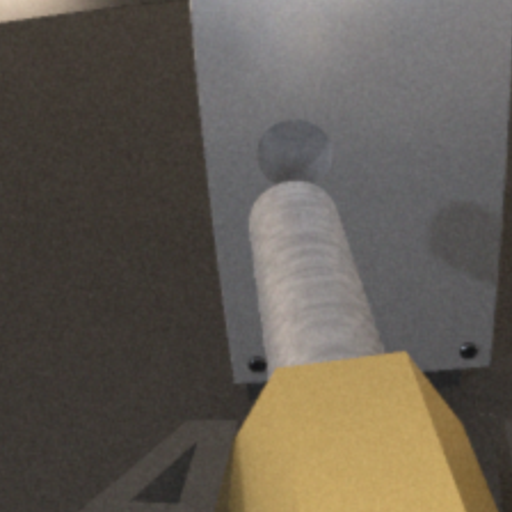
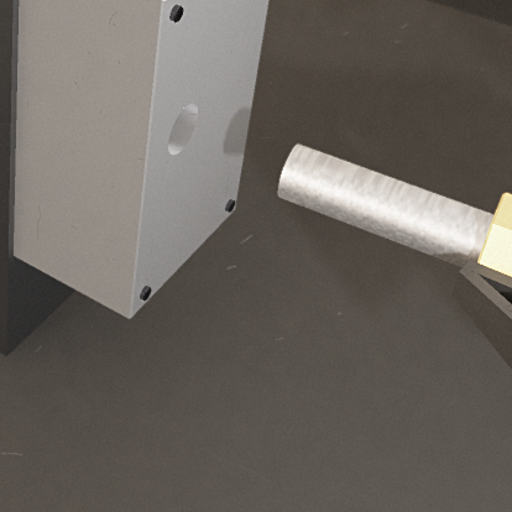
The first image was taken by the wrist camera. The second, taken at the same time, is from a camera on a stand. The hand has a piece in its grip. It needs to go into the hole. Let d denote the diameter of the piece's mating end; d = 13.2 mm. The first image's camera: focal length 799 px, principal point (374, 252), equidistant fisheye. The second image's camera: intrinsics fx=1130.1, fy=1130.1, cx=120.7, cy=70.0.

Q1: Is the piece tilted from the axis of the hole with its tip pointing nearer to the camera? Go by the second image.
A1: Yes
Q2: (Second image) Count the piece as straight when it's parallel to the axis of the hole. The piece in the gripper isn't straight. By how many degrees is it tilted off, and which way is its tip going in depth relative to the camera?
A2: 5°, tip toward the camera
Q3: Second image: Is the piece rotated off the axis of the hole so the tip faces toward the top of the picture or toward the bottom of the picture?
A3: Down
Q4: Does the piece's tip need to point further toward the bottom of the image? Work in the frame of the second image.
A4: No
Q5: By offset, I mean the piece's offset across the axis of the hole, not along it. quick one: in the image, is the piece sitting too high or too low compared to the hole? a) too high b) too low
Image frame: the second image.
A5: a
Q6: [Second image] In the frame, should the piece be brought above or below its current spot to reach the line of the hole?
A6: Below
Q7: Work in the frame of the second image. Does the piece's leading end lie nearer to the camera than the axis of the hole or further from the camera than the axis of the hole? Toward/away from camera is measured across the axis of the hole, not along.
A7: Nearer
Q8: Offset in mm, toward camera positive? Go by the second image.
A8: 1 mm
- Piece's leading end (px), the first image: (293, 222)
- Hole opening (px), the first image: (294, 154)
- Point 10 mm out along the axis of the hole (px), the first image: (294, 178)
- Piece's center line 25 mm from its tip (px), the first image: (316, 319)
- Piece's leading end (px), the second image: (289, 170)
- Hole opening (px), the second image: (183, 129)
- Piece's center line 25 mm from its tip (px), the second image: (392, 209)
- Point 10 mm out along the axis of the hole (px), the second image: (218, 145)
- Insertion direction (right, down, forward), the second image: [-0.83, -0.36, 0.44]
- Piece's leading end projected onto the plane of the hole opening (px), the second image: (183, 123)
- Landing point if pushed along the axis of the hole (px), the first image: (293, 145)
